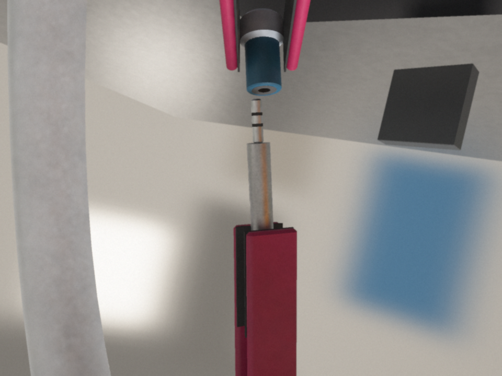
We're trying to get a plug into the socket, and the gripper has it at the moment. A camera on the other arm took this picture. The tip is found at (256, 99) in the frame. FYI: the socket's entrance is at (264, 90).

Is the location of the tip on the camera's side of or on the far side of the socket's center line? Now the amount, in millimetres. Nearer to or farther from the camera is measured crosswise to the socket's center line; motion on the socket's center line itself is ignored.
far side, 0.2 mm
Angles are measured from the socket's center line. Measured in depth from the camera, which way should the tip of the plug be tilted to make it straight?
Away from the camera
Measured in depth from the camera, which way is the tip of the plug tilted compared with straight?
Toward the camera
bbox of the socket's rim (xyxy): [257, 88, 270, 92]
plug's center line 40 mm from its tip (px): (261, 220)
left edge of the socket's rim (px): (257, 90)
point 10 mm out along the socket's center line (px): (265, 120)
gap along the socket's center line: 2.7 mm
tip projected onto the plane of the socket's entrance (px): (255, 90)
